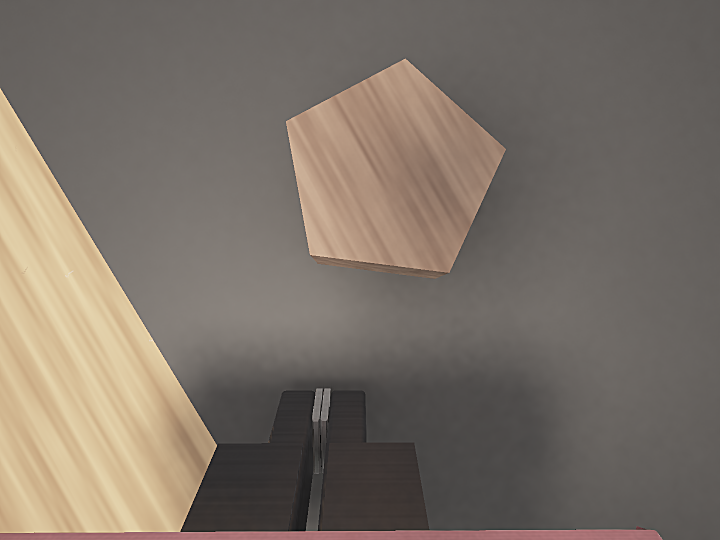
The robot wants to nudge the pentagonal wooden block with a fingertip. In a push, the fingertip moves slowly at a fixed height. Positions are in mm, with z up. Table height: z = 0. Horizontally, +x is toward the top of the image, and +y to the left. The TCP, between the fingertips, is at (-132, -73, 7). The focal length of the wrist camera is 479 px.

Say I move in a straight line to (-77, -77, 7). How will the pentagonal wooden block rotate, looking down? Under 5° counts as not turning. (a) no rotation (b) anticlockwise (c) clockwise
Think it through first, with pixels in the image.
The push goes from (324, 413) to (339, 228).
In the image, it goes mostly up.
The center of mass is at (388, 182). Projected to the push's height, it's at (387, 186).
The push's line passes left of the center of mass.
Pushing up, left of the center of mass, turns it clockwise.
Answer: c

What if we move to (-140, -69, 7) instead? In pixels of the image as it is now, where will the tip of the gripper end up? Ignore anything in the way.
(312, 442)

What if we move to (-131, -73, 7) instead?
(324, 410)
